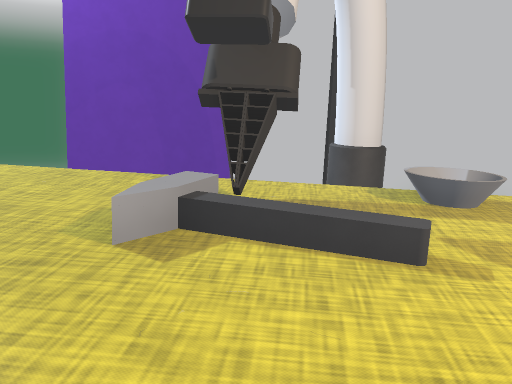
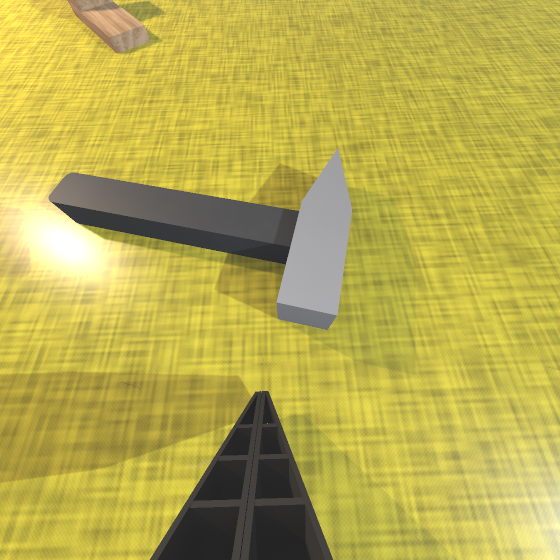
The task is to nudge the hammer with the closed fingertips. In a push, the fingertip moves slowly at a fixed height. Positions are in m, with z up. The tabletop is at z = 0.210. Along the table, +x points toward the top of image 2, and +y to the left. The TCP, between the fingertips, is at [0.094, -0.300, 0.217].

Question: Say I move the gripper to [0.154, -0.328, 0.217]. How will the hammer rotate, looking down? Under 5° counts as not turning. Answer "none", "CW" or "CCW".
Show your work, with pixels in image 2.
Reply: The push goes from [262, 405] to [316, 283].
In image 2, it goes mostly up.
The center of mass is at [305, 242]. Projected to the push's height, it's at [304, 248].
The push's line passes right of the center of mass.
Pushing up, right of the center of mass, turns it counterclockwise.
Answer: CCW

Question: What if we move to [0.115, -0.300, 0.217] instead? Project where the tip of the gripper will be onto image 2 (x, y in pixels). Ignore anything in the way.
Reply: [263, 358]

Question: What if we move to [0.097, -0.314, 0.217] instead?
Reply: [292, 400]

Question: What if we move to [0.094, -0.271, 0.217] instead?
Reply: [198, 405]
